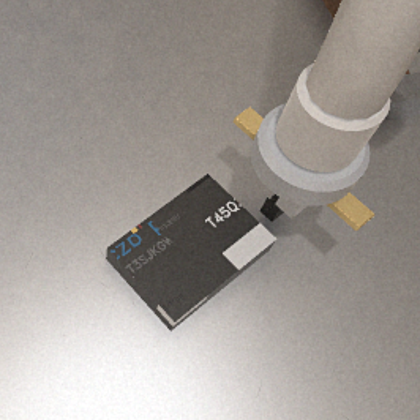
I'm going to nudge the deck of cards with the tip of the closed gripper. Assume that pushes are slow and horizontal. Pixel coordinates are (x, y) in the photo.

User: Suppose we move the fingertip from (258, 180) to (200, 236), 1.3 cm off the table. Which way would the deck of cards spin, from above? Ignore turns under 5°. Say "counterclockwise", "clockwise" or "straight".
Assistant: straight
